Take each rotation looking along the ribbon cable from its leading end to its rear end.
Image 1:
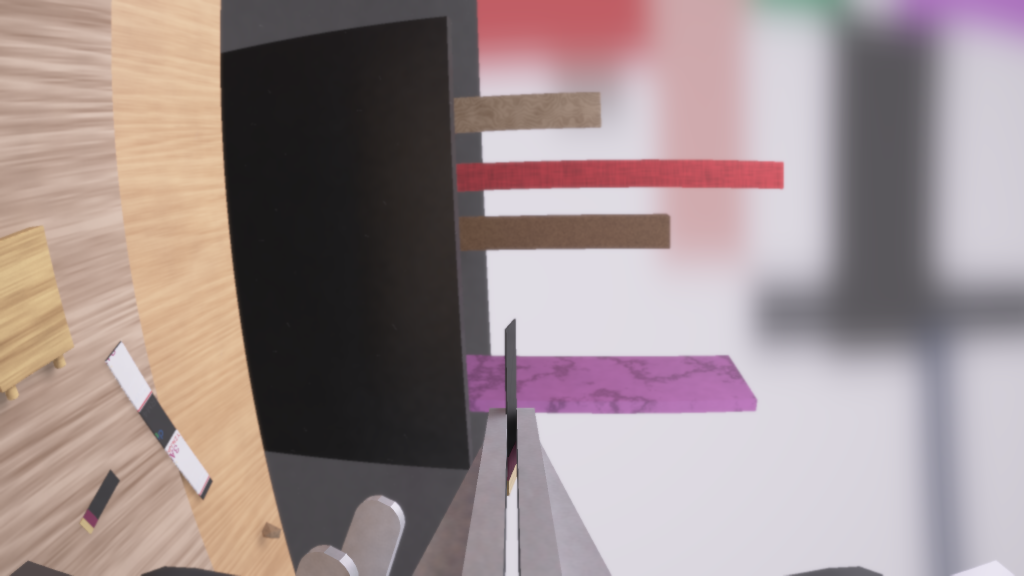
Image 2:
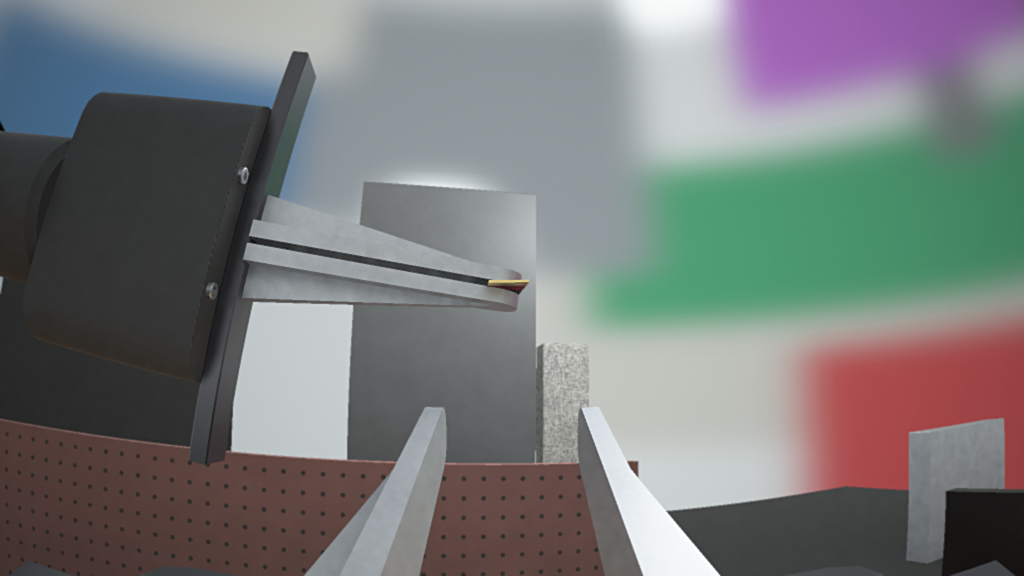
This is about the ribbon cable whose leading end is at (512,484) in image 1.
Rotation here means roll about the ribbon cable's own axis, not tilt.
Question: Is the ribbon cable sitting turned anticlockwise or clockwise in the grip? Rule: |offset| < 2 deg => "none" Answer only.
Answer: Anticlockwise
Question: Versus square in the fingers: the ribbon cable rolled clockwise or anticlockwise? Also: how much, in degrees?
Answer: Anticlockwise, 11 deg
